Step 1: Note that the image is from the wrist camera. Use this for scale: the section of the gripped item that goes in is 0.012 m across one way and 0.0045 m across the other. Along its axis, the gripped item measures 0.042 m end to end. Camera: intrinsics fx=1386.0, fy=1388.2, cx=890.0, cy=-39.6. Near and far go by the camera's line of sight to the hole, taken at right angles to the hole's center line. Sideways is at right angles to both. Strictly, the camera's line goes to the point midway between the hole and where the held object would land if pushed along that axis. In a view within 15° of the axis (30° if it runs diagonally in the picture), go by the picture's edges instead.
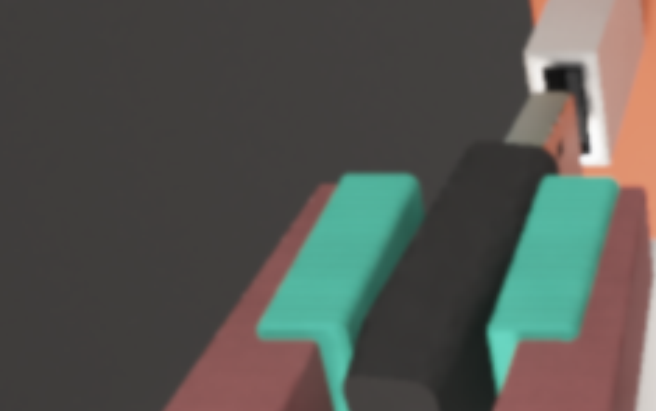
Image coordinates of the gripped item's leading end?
[559, 134]
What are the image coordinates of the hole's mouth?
[567, 111]
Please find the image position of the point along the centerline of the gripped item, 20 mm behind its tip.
[494, 260]
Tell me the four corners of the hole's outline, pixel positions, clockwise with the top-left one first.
[540, 66], [582, 65], [594, 156], [553, 156]
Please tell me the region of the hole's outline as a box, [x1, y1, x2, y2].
[540, 65, 594, 156]
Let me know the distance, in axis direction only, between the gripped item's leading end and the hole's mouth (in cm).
0.44
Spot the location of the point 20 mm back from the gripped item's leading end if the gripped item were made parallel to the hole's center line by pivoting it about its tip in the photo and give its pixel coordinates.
[517, 251]
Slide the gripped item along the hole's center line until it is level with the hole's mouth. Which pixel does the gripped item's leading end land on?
[567, 112]
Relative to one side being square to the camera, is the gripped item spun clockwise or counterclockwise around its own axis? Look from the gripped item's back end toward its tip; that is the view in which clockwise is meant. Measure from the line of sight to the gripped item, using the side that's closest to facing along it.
counterclockwise
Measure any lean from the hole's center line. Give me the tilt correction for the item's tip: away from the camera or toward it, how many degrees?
Away from the camera, 5.9°
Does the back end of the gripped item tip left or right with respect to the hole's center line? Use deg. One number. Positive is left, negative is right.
5.3
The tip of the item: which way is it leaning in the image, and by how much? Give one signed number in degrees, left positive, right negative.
-5.3°
